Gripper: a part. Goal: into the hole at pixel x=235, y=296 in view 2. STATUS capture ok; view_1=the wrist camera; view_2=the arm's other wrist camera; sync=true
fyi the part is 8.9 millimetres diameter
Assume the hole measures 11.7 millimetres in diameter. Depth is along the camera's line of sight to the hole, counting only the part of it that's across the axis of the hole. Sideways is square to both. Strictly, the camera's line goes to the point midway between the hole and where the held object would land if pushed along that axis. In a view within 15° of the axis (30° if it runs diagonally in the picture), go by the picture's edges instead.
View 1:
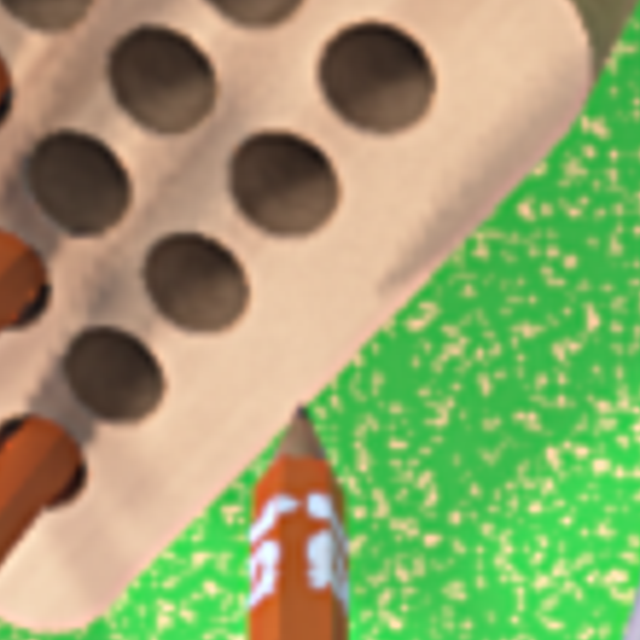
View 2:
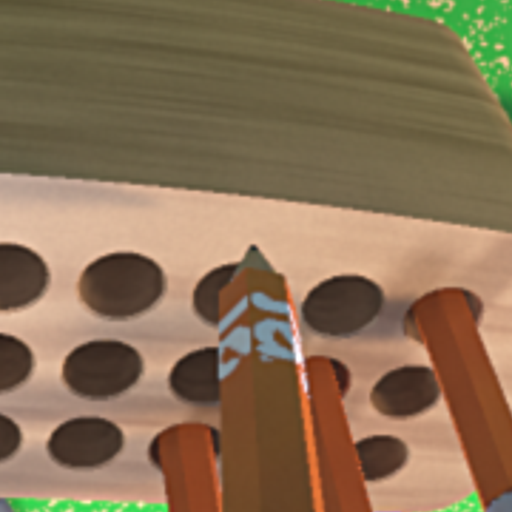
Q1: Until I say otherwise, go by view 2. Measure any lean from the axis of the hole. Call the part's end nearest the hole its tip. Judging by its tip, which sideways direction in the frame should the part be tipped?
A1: Left

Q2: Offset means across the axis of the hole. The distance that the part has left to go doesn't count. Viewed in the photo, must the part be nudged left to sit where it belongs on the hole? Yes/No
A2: Yes

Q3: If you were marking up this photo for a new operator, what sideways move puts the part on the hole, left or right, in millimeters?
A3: Left, 4 mm

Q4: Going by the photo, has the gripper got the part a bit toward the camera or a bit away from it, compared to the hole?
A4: A bit toward the camera, 16 mm.

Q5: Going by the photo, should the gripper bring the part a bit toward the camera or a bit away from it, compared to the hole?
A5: A bit away from the camera, 16 mm.

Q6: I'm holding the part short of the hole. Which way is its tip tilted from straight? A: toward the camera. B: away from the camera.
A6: B
